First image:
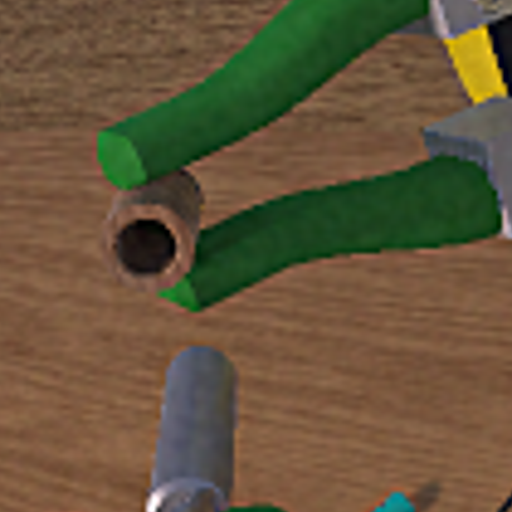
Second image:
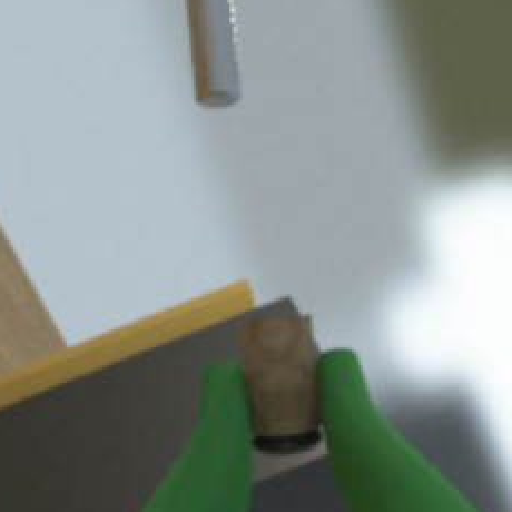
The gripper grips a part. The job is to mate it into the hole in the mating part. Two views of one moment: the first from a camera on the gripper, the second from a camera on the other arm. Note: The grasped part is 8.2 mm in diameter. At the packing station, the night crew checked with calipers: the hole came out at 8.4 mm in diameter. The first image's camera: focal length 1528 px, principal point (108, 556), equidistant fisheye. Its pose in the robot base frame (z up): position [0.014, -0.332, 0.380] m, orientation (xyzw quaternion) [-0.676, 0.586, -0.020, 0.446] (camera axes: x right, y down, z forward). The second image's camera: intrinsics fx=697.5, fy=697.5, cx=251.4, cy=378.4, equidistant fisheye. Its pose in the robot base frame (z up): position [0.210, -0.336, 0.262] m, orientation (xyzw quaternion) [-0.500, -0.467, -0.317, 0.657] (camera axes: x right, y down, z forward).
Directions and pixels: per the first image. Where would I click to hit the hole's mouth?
(146, 248)

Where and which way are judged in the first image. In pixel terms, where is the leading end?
(201, 376)

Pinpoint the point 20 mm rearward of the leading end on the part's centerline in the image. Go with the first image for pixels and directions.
(195, 450)

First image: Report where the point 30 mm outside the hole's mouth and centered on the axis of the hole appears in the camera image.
(126, 326)

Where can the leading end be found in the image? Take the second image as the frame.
(219, 102)

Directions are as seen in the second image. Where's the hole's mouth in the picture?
(275, 317)

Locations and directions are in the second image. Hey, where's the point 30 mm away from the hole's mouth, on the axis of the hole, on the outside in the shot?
(258, 157)

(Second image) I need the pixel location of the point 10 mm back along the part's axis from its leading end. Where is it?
(213, 51)

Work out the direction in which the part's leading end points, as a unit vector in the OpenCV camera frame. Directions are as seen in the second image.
[0.11, 0.99, 0.09]

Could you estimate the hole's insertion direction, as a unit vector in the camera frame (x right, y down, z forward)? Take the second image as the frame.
[0.10, 0.99, 0.08]

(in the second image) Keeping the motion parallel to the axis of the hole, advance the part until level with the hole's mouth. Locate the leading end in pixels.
(241, 320)

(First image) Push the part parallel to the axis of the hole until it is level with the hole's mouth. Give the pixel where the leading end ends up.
(215, 267)

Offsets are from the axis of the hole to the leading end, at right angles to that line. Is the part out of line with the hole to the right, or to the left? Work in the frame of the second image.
left

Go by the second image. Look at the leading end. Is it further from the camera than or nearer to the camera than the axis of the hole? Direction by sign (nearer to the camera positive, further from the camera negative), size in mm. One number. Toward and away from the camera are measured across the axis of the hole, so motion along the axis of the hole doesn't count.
8

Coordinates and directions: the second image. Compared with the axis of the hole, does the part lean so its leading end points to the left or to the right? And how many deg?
0°
